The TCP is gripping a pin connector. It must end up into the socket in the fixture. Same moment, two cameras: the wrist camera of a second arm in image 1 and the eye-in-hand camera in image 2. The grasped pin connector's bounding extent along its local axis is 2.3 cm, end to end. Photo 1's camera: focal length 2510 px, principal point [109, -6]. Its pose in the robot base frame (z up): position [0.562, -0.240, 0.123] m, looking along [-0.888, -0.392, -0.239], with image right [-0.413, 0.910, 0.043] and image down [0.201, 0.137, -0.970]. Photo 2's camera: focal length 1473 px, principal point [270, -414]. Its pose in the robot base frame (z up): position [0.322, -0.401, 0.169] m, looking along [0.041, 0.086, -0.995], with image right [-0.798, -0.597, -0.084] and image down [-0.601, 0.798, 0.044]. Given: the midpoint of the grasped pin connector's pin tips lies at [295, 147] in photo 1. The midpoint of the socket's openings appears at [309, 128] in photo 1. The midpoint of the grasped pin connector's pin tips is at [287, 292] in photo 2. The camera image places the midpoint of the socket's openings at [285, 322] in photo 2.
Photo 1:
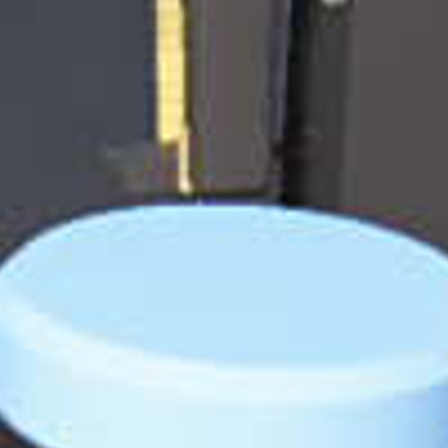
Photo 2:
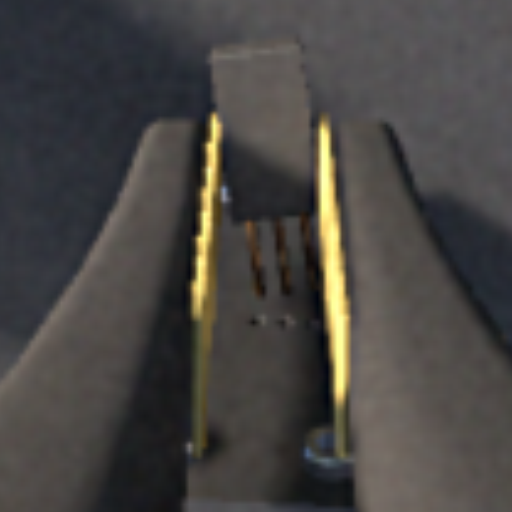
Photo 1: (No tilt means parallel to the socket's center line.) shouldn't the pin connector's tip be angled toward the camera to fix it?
yes

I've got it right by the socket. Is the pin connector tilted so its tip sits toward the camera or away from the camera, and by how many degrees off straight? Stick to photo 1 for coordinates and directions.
Tip away from the camera, 6°

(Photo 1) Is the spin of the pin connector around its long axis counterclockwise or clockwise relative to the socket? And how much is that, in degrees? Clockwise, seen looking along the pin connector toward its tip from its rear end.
counterclockwise, 5°

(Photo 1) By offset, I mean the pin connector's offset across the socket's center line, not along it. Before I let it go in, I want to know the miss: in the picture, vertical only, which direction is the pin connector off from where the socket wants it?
Down

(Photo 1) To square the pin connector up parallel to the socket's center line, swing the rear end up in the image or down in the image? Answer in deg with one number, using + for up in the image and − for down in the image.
+5

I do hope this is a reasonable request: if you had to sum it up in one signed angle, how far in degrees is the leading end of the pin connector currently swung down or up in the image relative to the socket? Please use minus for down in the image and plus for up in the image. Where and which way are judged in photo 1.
+5°
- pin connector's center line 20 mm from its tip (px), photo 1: [141, 167]
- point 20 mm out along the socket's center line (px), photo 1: [148, 132]
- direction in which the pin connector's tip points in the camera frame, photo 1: [0.94, -0.10, 0.33]
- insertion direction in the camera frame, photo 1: [0.98, -0.01, 0.22]
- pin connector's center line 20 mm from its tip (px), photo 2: [259, 81]
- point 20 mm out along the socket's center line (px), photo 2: [284, 111]
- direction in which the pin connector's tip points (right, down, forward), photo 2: [0.13, 0.99, -0.02]
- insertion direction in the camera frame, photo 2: [0.00, 1.00, 0.04]
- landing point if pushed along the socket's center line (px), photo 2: [287, 309]
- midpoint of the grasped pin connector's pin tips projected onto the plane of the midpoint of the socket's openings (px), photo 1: [308, 147]
